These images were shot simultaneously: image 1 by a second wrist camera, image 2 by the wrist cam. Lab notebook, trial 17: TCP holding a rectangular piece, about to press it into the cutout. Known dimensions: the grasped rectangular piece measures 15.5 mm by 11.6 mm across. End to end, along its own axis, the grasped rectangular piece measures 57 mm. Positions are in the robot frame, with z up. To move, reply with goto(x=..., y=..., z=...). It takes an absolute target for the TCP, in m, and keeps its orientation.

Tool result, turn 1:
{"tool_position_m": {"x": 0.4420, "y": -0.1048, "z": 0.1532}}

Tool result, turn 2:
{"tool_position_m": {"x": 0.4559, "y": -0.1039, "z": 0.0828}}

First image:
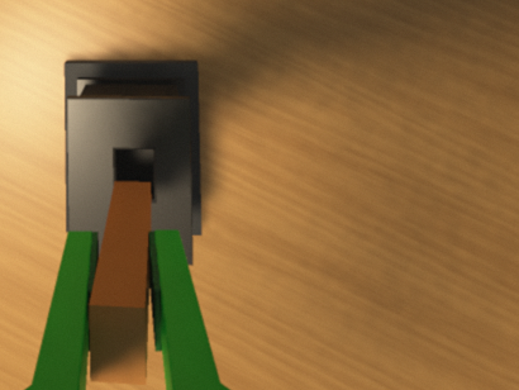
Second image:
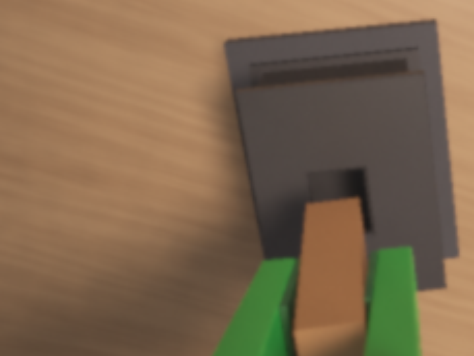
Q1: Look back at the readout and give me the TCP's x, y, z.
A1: {"x": 0.4559, "y": -0.1039, "z": 0.0828}
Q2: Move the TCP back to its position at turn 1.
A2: goto(x=0.4420, y=-0.1048, z=0.1532)
